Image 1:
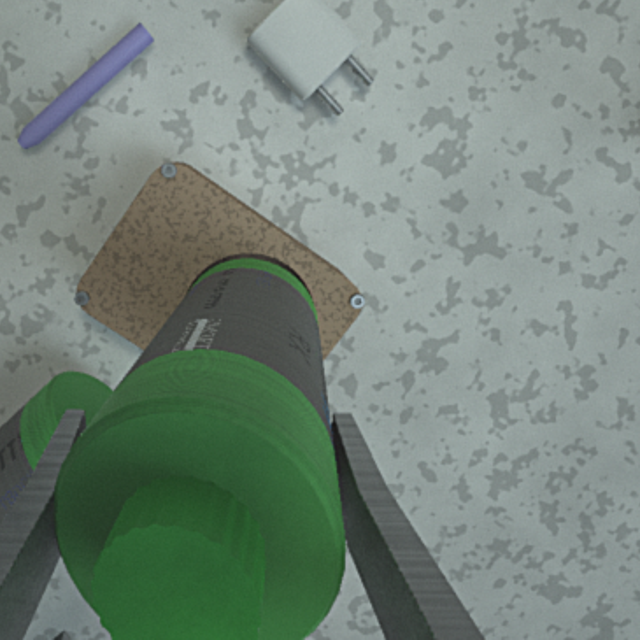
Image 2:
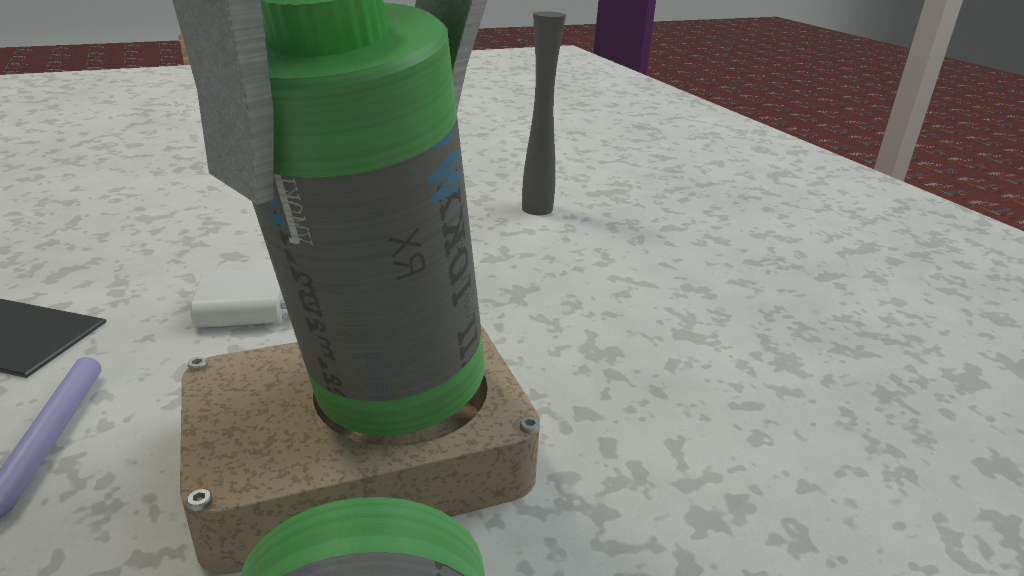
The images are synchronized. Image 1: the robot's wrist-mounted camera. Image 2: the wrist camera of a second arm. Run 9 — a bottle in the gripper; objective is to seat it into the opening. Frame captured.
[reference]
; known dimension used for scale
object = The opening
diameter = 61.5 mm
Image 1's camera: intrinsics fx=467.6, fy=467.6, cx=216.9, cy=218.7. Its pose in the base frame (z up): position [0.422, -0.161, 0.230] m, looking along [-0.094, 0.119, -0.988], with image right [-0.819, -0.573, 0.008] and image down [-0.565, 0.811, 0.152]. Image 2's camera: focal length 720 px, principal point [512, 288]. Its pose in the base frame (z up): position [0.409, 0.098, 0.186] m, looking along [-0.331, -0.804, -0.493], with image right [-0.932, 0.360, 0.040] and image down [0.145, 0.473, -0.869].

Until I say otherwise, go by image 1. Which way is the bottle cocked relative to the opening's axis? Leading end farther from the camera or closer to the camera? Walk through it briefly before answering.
Leading end at [249, 323]
50 mm back along its center line: [234, 377]
If it were straight, that would be at [260, 378]
The difference has a component of 5.1 px closer to the camera
At about 2.76 px/mm, that's 5.1 / 2.76 = 1.8 mm
Its rear end leans asin(1.8 / 50) = 2° that way, so its leading end points farther from the camera
Final answer: farther
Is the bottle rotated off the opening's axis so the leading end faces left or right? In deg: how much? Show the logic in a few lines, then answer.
Leading end at [249, 323]
50 mm back along its center line: [234, 377]
If it were straight, that would be at [260, 378]
The difference has a component of 24.9 px left
At about 2.95 px/mm, that's 24.9 / 2.95 = 8.4 mm
Its rear end leans asin(8.4 / 50) = 10° that way, so its leading end points right
Final answer: right, 10°
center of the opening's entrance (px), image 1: [248, 318]
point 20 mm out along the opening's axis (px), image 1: [251, 336]
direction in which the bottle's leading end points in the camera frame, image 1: [0.16, -0.15, 0.98]
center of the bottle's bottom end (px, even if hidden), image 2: [401, 373]
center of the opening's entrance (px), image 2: [401, 387]
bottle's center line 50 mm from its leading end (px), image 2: [376, 258]
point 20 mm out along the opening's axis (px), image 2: [399, 340]
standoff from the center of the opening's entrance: 5.9 mm
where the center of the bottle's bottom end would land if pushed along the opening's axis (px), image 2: [401, 387]
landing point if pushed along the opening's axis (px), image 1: [248, 318]
